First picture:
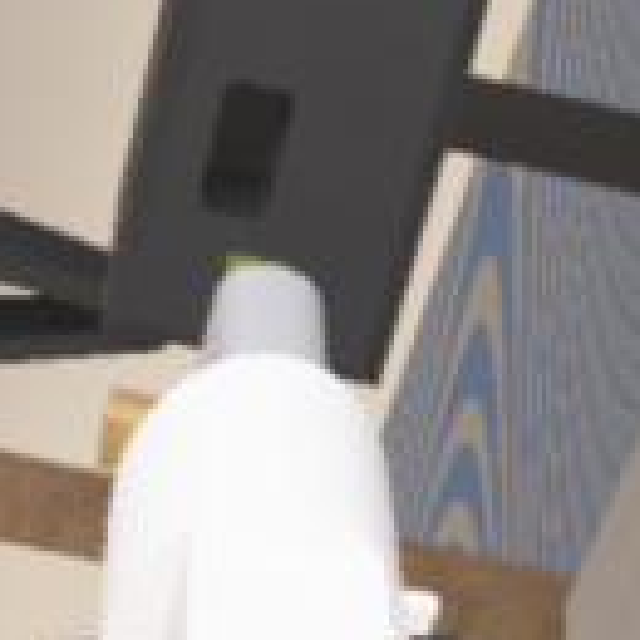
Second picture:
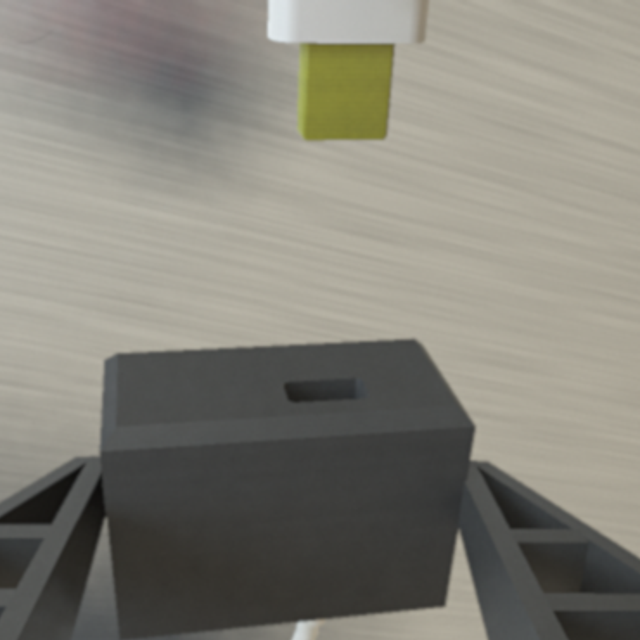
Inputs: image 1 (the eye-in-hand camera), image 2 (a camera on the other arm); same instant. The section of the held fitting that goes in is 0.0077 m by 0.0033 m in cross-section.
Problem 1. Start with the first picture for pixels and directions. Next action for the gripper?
It's lined up and straight, so push it straight in.

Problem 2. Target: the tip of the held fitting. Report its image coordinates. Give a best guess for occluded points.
(245, 323)

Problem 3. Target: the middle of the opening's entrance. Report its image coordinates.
(245, 151)

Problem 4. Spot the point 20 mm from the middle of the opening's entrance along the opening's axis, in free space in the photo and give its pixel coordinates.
(245, 274)

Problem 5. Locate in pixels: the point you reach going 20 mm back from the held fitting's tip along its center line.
(248, 502)

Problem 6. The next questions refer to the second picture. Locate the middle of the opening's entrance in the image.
(326, 390)

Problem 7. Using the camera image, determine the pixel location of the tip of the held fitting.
(341, 136)

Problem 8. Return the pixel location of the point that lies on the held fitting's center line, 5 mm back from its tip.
(344, 77)

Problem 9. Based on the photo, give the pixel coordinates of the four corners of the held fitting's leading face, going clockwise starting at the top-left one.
(296, 132), (378, 131), (387, 140), (302, 140)

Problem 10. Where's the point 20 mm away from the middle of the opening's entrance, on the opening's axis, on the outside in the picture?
(336, 206)

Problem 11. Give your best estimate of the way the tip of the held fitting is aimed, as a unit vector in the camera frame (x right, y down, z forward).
[-0.03, 0.86, 0.51]

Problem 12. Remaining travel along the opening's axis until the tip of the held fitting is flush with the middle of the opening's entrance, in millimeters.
26.4 mm

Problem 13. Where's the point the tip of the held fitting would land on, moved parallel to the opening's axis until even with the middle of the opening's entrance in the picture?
(326, 390)

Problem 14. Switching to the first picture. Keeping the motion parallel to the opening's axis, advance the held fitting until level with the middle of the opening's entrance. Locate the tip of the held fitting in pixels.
(245, 152)
